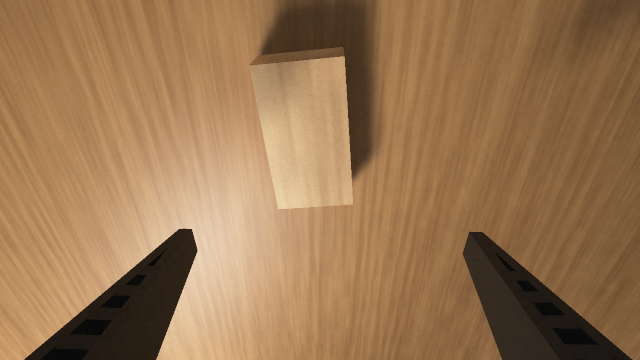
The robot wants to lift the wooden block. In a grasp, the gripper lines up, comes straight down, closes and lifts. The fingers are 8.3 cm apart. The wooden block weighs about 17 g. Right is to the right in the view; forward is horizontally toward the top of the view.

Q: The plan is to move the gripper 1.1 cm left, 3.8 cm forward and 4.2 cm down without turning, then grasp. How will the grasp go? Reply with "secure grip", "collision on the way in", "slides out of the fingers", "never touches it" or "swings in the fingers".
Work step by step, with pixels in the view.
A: Open fingertips: [184, 79] and [418, 79]
Their height above the table: 0.8 cm
Way in: clear.
The fingers overlap it by 0.9 cm from their tips.
Width at the pads: 3.1 cm
Once gripped, the pads press on it about 5° from head-on.
Weight: about 17 g
Center of mass: [308, 134], 2.1 cm horizontally from the middle of where it's gripped
The pads can hold that.
Answer: secure grip
